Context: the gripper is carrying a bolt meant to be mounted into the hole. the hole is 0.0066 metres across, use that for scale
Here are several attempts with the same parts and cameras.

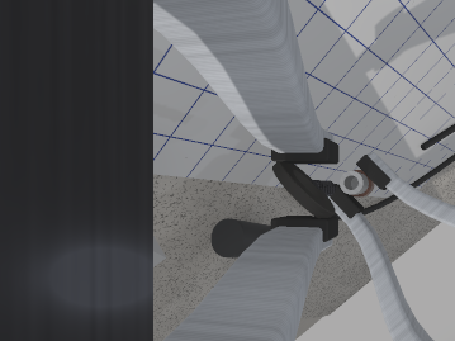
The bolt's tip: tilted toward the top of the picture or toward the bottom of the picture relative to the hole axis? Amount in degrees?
Up, 1 degree
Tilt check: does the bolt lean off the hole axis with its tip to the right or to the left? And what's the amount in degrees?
Right, 1 degree
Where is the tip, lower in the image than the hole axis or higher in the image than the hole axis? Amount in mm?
Lower, 2.6 mm
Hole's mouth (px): x=351, y=182
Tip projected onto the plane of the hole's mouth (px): x=340, y=188

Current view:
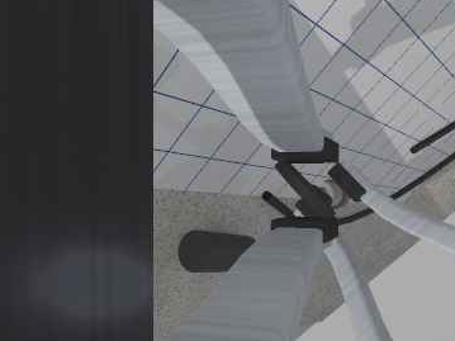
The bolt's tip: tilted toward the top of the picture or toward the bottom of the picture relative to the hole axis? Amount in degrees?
Down, 8 degrees
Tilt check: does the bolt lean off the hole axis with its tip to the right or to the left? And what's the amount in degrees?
Left, 2 degrees
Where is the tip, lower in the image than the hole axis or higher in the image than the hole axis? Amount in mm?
Lower, 2.7 mm
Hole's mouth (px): x=320, y=194
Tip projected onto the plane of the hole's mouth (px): x=325, y=201

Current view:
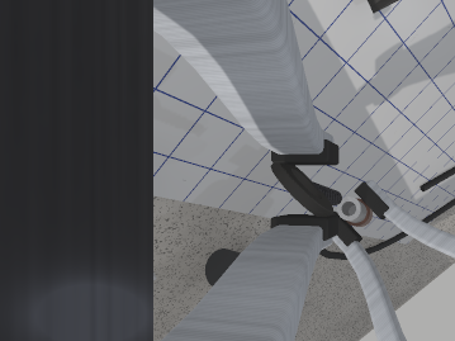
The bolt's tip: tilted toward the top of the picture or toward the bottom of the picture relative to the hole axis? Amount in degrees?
0 degrees
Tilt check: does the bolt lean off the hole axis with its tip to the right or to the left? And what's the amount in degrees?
Right, 6 degrees
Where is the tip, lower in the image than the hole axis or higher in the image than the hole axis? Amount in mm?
Higher, 2.3 mm
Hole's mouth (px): x=348, y=208
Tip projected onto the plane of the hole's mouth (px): x=345, y=203

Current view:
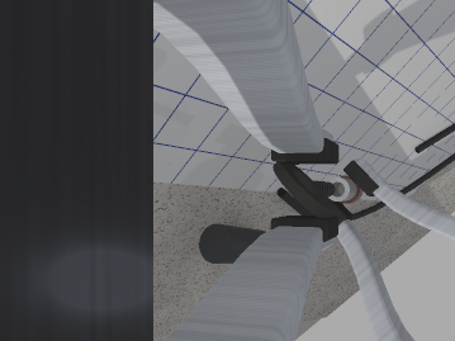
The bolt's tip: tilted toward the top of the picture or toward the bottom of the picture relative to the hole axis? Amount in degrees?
0 degrees
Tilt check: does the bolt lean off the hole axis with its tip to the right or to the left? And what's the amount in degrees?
0 degrees
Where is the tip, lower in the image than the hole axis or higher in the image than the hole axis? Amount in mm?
0.0 mm
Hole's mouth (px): x=337, y=189
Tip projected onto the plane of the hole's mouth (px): x=337, y=189

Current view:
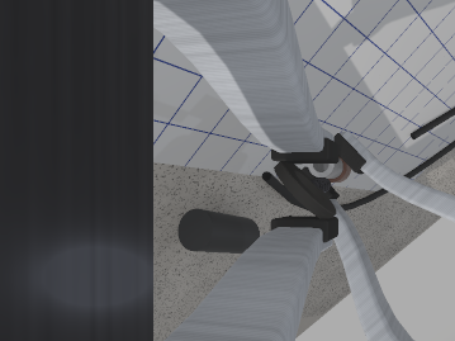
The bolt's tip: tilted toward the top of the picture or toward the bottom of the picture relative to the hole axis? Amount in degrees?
Up, 3 degrees
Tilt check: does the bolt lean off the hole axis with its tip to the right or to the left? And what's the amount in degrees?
Left, 3 degrees
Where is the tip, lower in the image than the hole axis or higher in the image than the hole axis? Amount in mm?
Lower, 8.3 mm
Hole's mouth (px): x=320, y=164
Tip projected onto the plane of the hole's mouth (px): x=324, y=184
